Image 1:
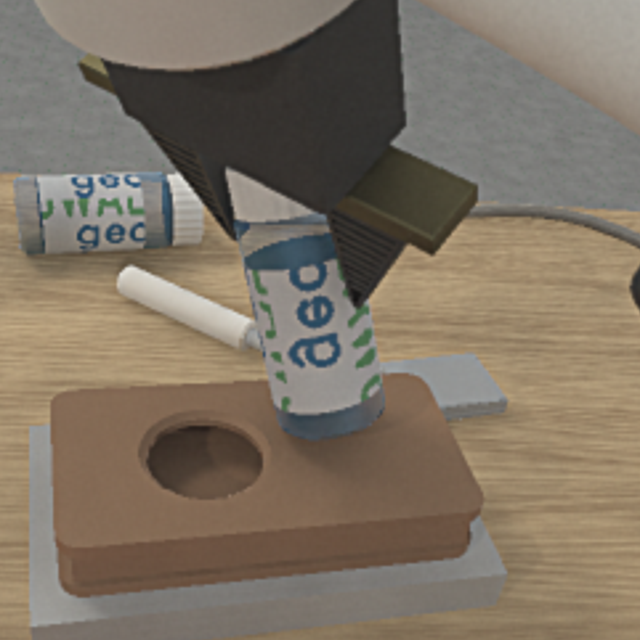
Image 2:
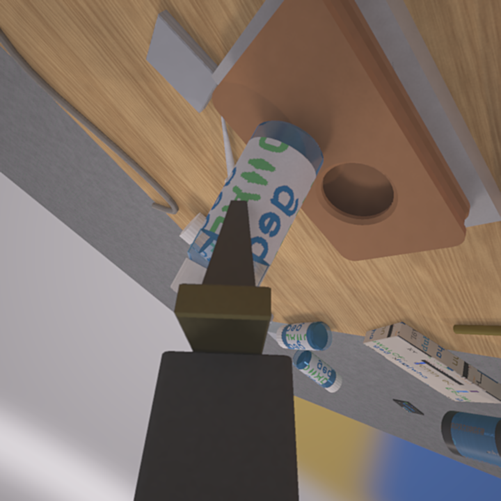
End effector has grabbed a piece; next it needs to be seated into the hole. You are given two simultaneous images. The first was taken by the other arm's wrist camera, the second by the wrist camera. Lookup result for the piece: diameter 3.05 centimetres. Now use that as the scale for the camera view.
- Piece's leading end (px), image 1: (332, 417)
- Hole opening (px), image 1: (205, 452)
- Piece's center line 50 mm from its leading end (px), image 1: (299, 244)
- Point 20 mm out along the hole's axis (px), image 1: (208, 395)
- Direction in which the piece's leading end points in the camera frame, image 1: [0.18, 0.88, 0.45]
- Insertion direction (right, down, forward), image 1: [-0.11, 0.74, 0.66]
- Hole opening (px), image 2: (353, 196)
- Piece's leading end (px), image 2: (290, 144)
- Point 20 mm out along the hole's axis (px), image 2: (339, 227)
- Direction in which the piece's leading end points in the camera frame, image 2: [0.46, -0.88, 0.12]
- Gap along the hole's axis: 5.2 mm
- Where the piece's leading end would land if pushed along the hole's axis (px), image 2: (295, 137)
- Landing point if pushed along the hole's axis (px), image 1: (330, 431)

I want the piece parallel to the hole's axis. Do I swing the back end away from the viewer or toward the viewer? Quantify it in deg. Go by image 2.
Toward, 22 degrees

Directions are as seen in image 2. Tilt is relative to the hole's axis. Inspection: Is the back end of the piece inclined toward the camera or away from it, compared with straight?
The back end is inclined 22° away from the camera.

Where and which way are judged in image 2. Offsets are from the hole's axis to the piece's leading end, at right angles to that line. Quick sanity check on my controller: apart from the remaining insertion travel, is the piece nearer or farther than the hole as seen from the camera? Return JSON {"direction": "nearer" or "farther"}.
{"direction": "nearer"}

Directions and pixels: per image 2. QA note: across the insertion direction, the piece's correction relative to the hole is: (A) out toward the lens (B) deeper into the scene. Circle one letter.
B

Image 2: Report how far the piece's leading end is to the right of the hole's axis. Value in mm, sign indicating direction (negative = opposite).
-34.3

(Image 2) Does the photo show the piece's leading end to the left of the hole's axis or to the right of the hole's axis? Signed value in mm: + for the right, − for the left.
-34.3

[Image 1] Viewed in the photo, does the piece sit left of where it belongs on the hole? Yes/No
No

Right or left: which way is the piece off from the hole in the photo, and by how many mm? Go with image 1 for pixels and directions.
Right, 33.6 mm
